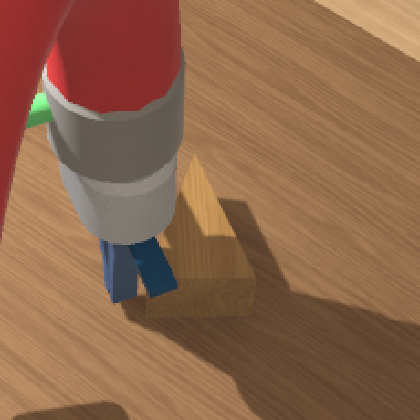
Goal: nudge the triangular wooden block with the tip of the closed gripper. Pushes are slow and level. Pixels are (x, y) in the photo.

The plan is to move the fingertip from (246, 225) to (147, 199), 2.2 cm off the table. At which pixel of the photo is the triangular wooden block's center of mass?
(197, 255)

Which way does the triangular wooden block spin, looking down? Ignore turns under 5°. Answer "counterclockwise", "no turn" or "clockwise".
counterclockwise
